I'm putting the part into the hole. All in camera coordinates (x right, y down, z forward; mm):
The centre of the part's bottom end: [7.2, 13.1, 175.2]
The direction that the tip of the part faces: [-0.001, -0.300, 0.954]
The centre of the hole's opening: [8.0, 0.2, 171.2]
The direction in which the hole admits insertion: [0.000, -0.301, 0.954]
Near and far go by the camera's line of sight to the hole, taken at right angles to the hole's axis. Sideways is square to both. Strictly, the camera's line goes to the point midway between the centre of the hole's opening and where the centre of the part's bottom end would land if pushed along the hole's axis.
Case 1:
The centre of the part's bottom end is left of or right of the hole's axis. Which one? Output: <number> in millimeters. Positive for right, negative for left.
-3
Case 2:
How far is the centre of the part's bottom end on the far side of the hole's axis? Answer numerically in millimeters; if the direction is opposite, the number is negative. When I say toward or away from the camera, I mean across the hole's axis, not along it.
+13
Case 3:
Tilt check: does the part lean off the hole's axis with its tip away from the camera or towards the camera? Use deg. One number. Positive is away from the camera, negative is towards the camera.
0
